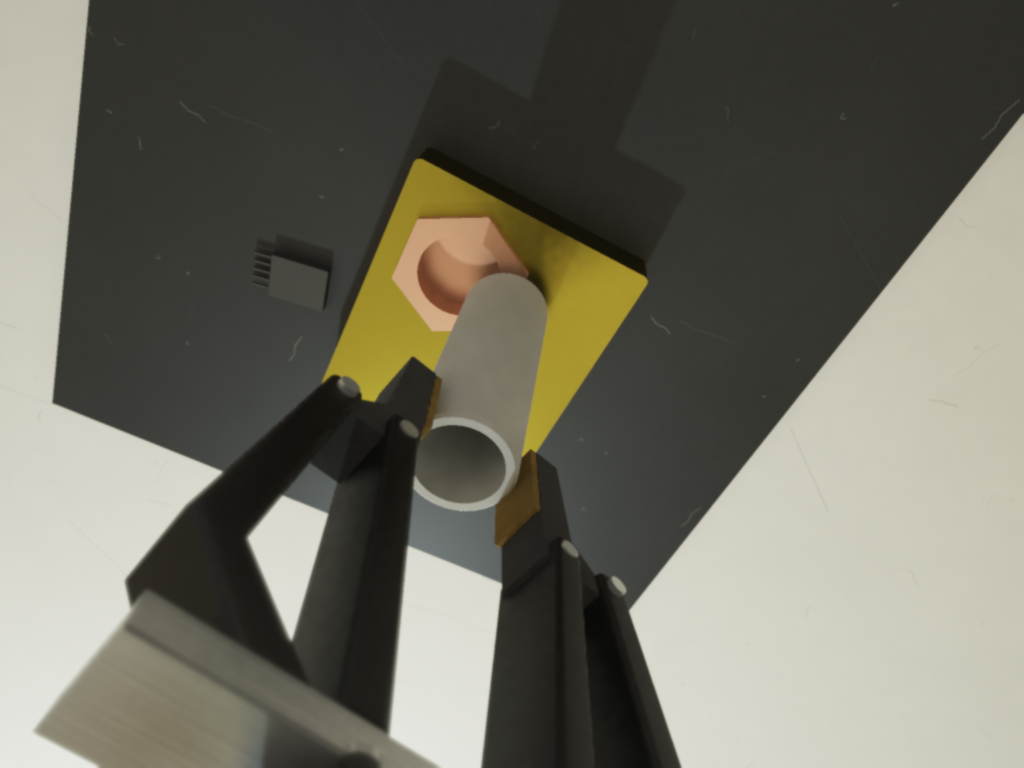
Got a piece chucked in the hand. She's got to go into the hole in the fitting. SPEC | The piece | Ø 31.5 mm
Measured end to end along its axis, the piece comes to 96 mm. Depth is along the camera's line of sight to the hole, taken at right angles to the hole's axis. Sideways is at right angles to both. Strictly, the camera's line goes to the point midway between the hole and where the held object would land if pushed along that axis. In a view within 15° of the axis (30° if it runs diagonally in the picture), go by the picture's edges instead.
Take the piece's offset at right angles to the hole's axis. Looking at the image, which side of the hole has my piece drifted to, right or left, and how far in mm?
Right, 21 mm

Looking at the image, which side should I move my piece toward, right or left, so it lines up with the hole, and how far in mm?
Left, 21 mm

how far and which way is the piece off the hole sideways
21 mm right

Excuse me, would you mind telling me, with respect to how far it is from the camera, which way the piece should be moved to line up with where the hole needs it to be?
Nearer the camera
